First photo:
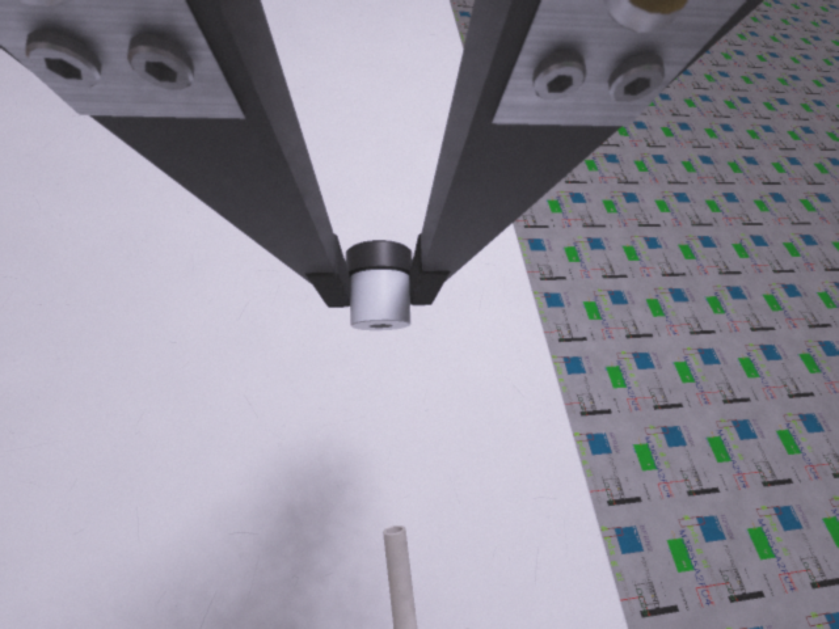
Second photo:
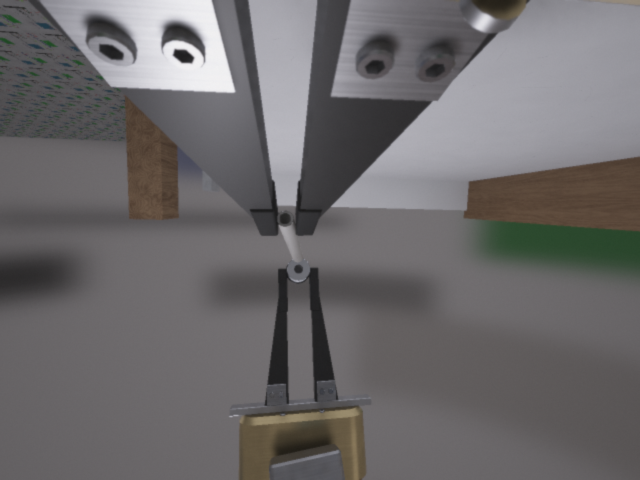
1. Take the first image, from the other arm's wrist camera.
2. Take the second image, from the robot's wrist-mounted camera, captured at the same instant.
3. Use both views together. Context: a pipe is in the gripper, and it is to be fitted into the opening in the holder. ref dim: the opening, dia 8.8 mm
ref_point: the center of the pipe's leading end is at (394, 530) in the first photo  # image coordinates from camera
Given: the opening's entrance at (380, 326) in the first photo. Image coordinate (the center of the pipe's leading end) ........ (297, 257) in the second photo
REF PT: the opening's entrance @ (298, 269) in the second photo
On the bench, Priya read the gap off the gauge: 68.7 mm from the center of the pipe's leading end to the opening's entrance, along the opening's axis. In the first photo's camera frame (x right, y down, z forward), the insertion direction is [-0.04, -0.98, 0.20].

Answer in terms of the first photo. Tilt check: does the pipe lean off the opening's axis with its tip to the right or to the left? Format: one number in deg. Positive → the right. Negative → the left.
-5

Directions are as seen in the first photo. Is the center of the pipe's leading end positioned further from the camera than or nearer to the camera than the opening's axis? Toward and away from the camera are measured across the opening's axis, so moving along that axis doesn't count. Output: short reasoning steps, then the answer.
Tip at (394, 530), opening at (380, 326)
Gap along the axis ≈ 68.7 mm
Pushed straight in, it lands at (388, 326)
Its miss has a component of 1.0 px further from the camera
Scale that way ≈ 0.45 px/mm
Offset = 1.0 / 0.45 = 2.2 mm
So: Further

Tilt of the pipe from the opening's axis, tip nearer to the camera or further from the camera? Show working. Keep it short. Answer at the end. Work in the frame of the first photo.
If it were straight, the pipe would be seen about 107° from end-on
It's seen about 110° from end-on
Its back end leans 110 - 107 = 3° further from the camera, so its tip points nearer to the camera
So: Nearer
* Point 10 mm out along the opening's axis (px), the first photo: (381, 353)
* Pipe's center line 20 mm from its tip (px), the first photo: (401, 594)
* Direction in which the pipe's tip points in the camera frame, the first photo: [-0.13, -0.98, 0.14]
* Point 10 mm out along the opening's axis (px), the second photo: (299, 268)
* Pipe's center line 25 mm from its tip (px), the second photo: (295, 249)
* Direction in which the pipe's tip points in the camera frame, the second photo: [-0.01, 0.26, 0.97]
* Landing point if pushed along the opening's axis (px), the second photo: (295, 266)

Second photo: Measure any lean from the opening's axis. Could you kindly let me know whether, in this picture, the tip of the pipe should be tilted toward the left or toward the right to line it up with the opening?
The tip should be tilted toward the left.

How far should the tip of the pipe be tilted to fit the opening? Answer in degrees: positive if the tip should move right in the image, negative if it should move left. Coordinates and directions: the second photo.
-5°
